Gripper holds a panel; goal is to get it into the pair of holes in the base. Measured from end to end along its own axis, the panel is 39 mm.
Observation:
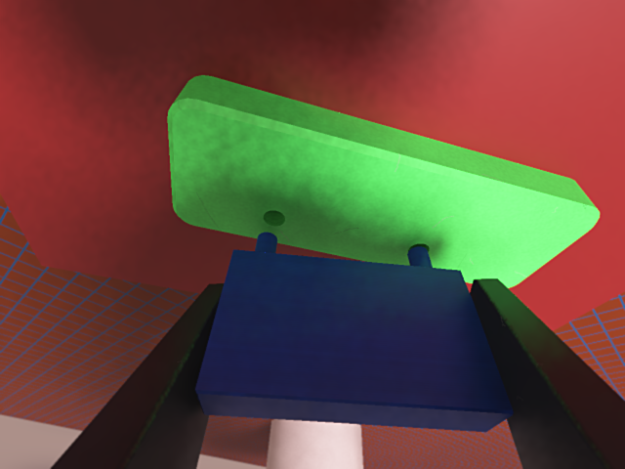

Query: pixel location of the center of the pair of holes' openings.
(349, 235)

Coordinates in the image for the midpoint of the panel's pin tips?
(343, 244)

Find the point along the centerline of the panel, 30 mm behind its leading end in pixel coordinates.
(350, 360)

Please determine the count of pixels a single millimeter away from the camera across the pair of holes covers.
2.7

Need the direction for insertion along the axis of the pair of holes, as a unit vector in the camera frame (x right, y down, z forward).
[0.04, -0.74, 0.67]

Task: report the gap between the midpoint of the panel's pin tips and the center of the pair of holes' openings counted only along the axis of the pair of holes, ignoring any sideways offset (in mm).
1.3 mm

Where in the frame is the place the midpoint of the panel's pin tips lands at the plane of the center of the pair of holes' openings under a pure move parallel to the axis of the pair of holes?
(343, 241)

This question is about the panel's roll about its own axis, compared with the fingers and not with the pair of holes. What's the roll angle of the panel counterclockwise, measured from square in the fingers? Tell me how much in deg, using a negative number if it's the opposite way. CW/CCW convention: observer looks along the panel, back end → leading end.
-12

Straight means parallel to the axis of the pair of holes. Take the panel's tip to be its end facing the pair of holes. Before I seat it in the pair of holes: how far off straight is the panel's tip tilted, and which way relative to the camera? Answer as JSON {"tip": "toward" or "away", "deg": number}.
{"tip": "away", "deg": 4}

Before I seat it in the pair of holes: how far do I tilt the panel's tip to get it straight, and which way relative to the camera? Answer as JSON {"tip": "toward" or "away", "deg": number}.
{"tip": "toward", "deg": 4}

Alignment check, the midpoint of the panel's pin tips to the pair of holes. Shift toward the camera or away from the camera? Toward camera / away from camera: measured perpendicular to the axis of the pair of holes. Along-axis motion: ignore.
Toward

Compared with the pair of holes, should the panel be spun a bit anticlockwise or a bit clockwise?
clockwise

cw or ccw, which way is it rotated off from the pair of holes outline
ccw

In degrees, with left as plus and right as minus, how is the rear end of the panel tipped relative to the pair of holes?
-2°

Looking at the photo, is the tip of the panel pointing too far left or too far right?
It's pointing too far left.

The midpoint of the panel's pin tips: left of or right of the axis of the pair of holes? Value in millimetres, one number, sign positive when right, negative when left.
-1.6

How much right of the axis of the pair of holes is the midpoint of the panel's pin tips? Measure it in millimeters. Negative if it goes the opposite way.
-1.6
